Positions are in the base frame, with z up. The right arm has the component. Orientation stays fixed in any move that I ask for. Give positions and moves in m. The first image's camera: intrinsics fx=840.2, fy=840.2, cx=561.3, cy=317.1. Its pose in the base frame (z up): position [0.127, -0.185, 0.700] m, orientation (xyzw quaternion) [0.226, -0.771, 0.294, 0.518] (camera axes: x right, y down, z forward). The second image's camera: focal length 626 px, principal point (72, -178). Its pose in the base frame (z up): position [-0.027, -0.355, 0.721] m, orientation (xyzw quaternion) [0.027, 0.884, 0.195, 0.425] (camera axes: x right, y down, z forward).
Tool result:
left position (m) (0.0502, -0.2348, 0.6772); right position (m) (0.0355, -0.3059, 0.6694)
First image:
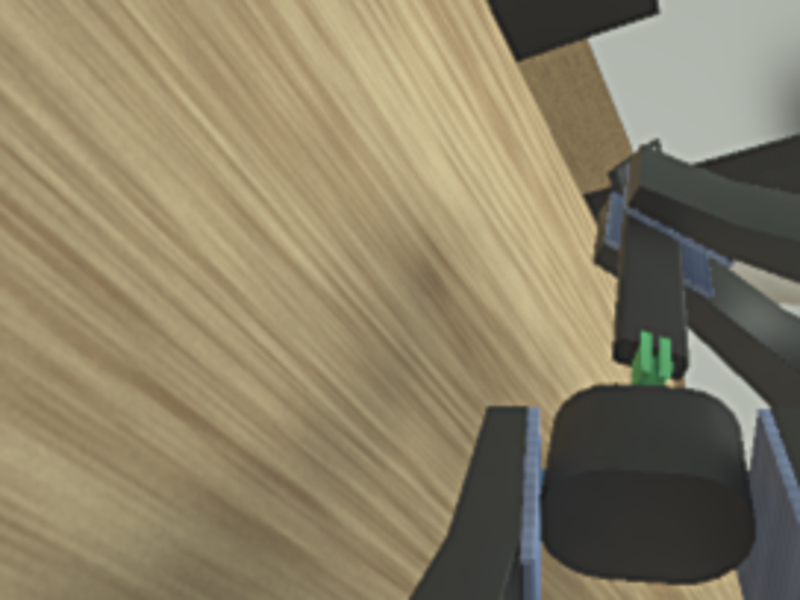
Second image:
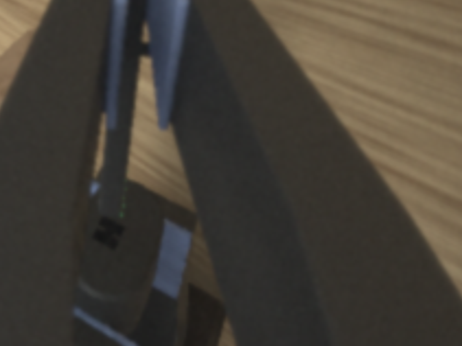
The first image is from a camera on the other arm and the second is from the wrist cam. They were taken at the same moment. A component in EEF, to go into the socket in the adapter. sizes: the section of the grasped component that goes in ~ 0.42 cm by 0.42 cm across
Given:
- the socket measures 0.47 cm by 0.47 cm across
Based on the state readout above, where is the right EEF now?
(0.0355, -0.3059, 0.6694)

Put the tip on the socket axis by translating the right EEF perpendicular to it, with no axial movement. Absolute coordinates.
(0.0354, -0.3059, 0.6696)
